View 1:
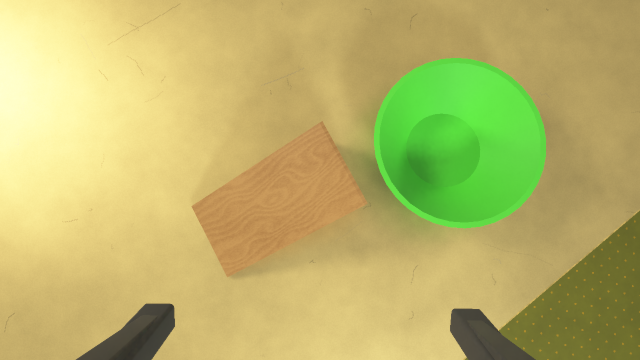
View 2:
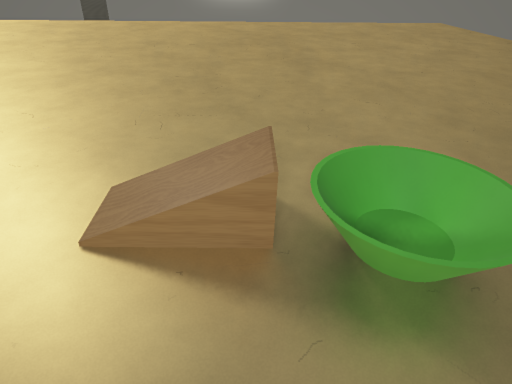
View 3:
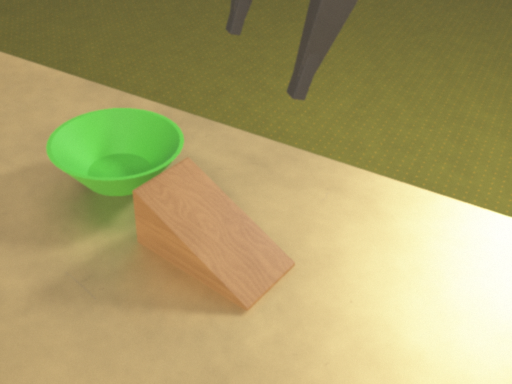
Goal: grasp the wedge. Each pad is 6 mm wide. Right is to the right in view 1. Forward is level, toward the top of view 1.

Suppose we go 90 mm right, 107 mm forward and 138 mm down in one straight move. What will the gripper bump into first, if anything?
The wedge
